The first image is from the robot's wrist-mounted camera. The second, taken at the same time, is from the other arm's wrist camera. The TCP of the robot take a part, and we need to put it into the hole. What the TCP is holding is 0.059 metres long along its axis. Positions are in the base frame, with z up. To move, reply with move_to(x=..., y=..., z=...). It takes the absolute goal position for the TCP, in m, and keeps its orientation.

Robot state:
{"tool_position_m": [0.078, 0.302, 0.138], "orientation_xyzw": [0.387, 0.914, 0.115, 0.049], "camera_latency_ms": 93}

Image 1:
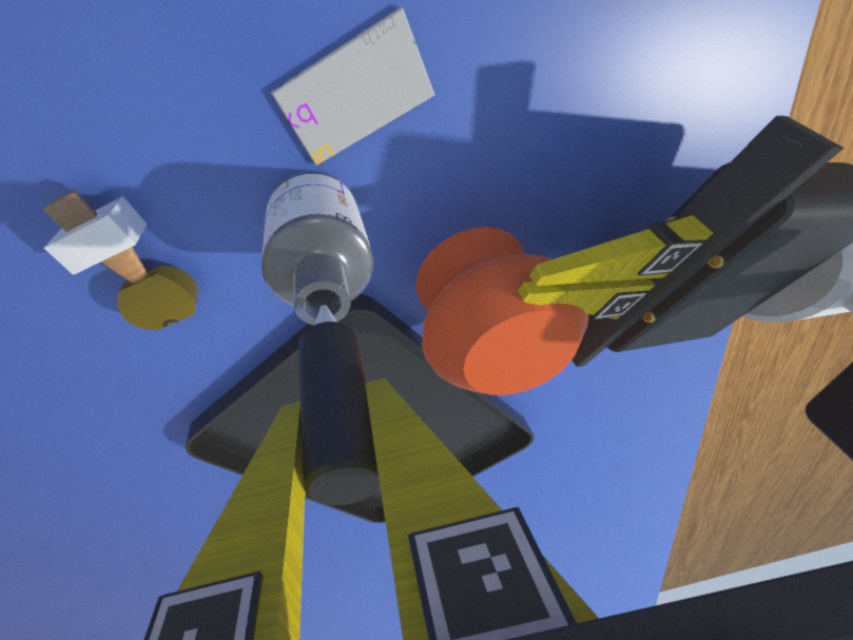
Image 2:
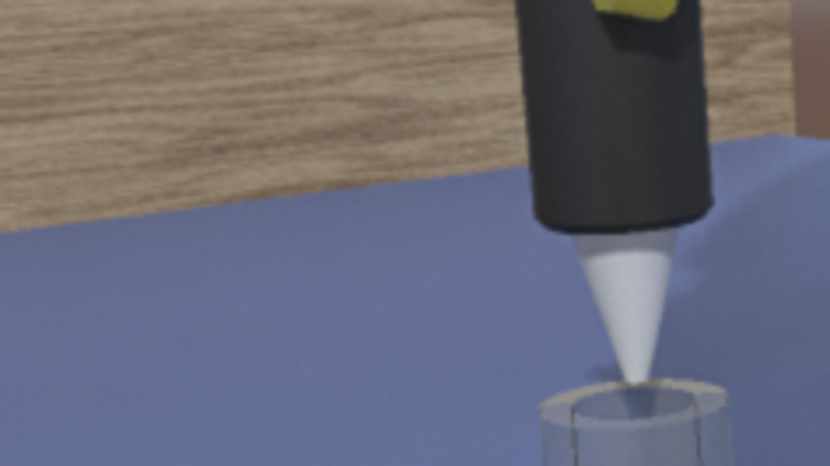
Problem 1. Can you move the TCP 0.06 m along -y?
move_to(x=0.078, y=0.242, z=0.138)
